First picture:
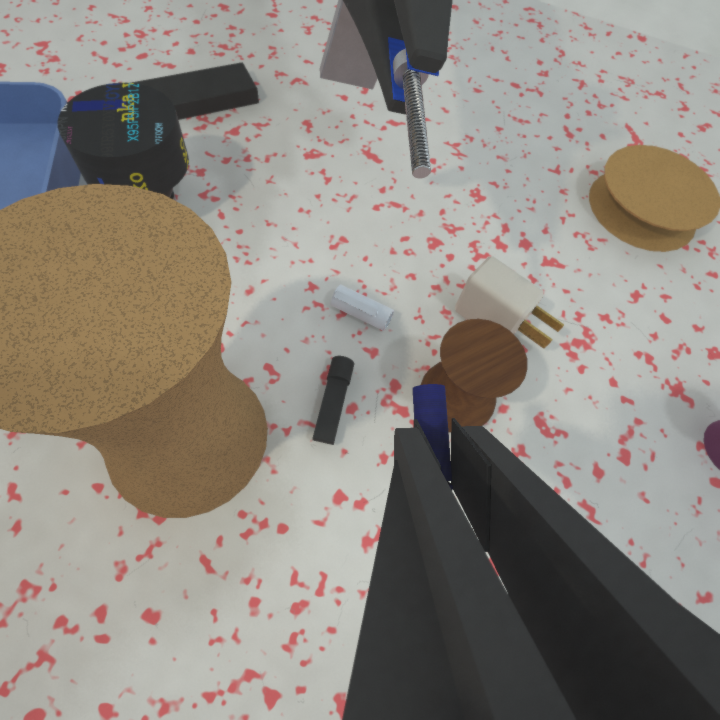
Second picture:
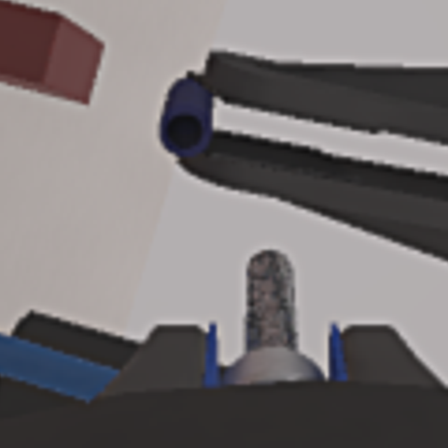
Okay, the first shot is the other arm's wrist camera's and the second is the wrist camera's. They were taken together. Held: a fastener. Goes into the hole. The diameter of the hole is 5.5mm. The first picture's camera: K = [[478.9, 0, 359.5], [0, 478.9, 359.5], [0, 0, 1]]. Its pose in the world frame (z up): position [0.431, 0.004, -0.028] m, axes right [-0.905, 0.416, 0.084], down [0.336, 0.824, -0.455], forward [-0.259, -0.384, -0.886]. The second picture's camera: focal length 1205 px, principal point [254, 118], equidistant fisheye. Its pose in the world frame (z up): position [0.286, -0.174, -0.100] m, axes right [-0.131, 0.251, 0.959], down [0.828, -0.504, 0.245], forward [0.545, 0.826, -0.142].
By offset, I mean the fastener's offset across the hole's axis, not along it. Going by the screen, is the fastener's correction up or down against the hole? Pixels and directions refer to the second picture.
The correction is up on the screen.
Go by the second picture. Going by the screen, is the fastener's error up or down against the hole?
The error is down on the screen.
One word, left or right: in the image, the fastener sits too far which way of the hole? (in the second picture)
right
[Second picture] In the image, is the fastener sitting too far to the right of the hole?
Yes
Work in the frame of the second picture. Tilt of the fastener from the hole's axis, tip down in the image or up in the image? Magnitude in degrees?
1.2° up
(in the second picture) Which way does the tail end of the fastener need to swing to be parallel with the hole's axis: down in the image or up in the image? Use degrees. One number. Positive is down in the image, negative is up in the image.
-1.2
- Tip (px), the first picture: [421, 173]
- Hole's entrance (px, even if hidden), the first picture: [428, 387]
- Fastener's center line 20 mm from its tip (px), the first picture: [414, 108]
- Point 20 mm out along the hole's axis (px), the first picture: [423, 312]
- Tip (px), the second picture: [269, 269]
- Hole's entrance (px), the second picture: [184, 131]
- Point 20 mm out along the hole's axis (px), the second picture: [179, 163]
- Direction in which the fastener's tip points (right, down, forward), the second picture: [0.00, -0.23, 0.97]
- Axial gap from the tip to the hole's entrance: 54 mm
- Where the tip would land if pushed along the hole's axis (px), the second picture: [258, 152]
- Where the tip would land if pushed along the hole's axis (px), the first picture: [436, 377]
